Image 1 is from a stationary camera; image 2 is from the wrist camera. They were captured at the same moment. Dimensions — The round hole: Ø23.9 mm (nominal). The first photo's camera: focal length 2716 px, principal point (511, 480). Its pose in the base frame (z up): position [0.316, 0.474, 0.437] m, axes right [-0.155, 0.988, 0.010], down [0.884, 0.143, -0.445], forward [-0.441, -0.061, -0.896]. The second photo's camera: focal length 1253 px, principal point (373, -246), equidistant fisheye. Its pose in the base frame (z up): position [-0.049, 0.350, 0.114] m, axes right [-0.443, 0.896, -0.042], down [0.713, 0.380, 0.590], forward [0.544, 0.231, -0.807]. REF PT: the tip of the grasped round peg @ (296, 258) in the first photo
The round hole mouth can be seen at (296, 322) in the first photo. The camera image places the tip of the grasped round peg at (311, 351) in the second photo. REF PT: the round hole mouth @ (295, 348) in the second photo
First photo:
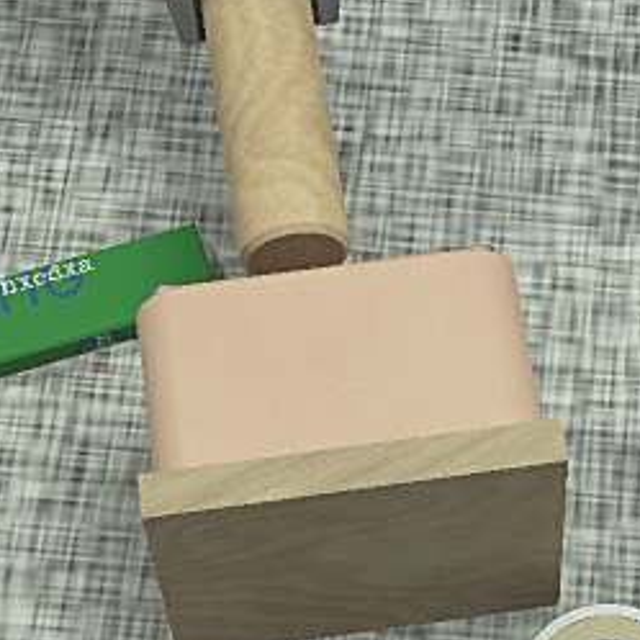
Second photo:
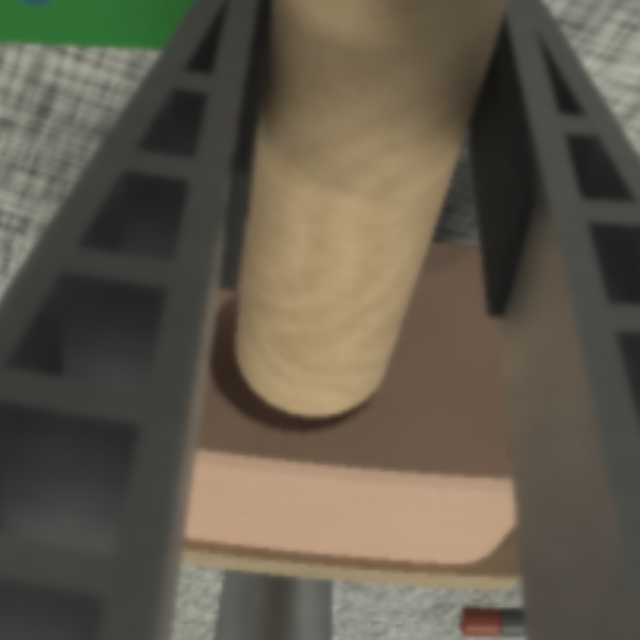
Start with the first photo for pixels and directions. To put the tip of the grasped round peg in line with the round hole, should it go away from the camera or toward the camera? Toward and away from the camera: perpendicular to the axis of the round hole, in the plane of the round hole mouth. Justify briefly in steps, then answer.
The first photo: tip at (296, 258), round hole at (296, 322)
The second photo: tip at (311, 351), round hole at (295, 348)
Let g be the gap along the axis, d the offset away from the first photo's camera, and s the offset to the right in the first photo
s ≈ 1.5 mm
In the first photo it looks 10.7 mm out along the axis: 0.87 g - 0.5 d = 10.7
In the second photo it looks 0.1 mm out along the axis: 0.45 g + 0.89 d + 0.1 s = 0.1
Solving: g = 9.5 mm, d = -4.9 mm
Final answer: Away

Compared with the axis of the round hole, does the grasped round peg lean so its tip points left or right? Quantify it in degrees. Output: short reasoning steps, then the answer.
Tip at (296, 258)
50 mm back along its center line: (258, 16)
If it were straight, that would be at (262, 19)
The difference has a component of 4.0 px left
At about 5.65 px/mm, that's 4.0 / 5.65 = 0.7 mm
Its rear end leans asin(0.7 / 50) = 1° that way, so its tip points right
Final answer: Right, 1 degree

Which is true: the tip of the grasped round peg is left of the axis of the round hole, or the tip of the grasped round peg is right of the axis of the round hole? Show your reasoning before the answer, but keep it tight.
Tip at (296, 258), round hole at (296, 322)
Gap along the axis ≈ 9.6 mm
Pushed straight in, it lands at (303, 307)
Its miss has a component of 8.8 px right
Scale that way ≈ 5.94 px/mm
Offset = 8.8 / 5.94 = 1.5 mm
Final answer: Right
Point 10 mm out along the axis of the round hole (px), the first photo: (289, 272)
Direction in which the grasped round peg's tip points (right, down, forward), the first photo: [0.17, 0.89, -0.42]
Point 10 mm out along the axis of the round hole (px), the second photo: (303, 315)
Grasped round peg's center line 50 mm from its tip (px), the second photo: (360, 127)
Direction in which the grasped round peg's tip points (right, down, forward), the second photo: [-0.13, 0.79, 0.60]
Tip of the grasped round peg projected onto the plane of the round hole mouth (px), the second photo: (303, 381)
